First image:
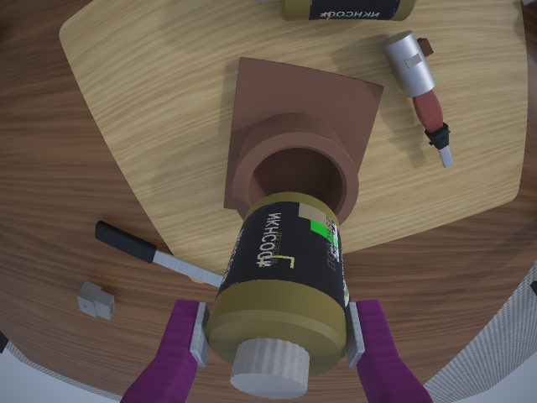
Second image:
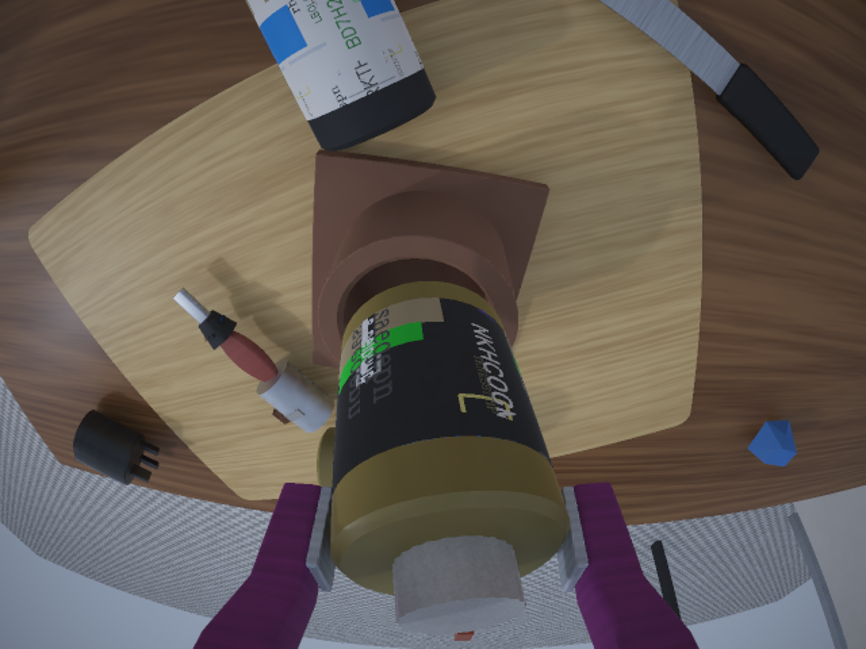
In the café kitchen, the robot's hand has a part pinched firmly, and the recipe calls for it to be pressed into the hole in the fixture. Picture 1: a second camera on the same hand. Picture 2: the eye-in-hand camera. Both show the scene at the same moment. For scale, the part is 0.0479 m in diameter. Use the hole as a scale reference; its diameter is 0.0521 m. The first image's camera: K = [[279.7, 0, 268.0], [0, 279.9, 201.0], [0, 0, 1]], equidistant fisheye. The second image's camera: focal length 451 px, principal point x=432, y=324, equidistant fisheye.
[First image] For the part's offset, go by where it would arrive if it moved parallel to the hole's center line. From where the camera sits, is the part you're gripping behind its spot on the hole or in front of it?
Behind
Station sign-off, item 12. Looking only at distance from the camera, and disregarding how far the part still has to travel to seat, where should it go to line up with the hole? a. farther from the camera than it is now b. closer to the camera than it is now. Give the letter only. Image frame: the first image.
b
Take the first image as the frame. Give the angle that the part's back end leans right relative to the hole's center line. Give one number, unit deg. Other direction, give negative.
-7
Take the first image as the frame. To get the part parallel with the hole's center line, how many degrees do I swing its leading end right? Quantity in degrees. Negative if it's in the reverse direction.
-7
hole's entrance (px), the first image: x=296, y=194
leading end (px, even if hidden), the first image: x=291, y=231
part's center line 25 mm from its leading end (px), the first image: x=286, y=267
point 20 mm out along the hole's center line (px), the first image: x=298, y=215
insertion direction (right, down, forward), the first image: [0.02, -0.54, 0.84]
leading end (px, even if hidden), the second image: x=423, y=347
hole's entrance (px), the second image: x=417, y=327
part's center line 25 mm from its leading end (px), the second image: x=432, y=409
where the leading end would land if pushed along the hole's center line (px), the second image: x=426, y=306
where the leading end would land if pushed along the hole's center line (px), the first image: x=289, y=207
